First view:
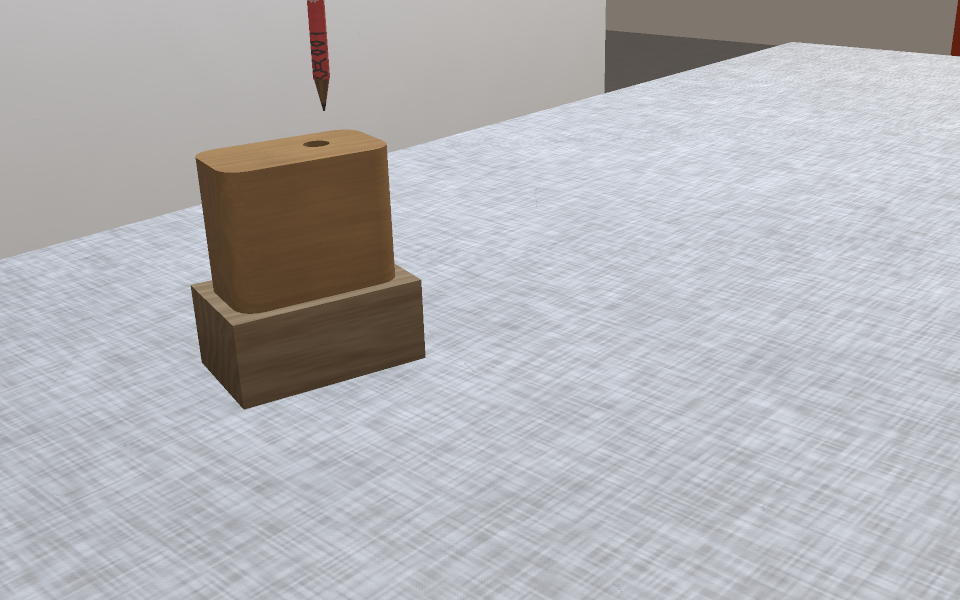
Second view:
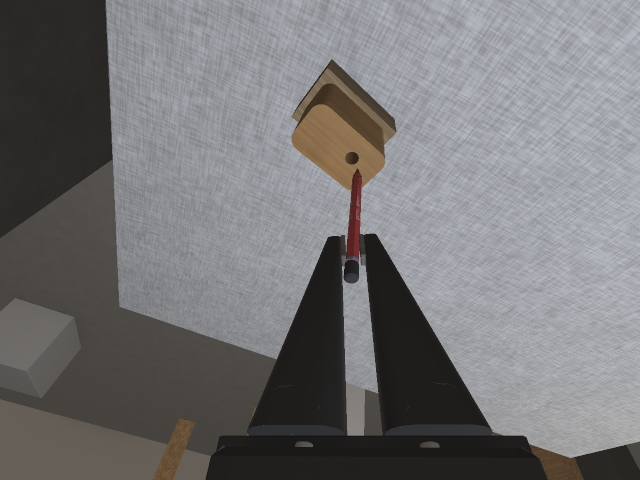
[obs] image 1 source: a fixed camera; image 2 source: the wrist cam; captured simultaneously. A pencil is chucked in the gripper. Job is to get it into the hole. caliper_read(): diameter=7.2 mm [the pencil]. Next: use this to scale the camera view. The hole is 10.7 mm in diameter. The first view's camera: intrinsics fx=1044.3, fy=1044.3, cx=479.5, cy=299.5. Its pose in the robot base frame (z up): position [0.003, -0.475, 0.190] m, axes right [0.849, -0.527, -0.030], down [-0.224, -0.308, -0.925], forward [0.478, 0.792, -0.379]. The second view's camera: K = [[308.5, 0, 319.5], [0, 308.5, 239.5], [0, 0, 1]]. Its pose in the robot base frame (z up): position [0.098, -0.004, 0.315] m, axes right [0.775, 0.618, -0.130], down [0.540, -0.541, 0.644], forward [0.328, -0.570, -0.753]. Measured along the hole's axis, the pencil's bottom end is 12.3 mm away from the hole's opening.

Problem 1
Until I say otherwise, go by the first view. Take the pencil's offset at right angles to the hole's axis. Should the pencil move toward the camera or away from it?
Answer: toward

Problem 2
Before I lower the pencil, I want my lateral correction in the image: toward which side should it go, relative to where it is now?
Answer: The left.

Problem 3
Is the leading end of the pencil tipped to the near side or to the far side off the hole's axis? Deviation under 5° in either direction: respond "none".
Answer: none
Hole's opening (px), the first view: (316, 143)
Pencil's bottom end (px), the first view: (324, 110)
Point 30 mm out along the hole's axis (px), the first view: (309, 68)
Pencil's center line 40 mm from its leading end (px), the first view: (316, 7)
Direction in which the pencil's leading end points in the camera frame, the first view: [0.02, 0.93, 0.37]
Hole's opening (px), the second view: (351, 158)
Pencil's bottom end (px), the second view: (357, 168)
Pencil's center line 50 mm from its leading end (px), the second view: (355, 206)
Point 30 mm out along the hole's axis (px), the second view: (349, 177)
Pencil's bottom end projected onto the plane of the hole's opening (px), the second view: (358, 161)
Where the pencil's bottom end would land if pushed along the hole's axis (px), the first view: (326, 141)
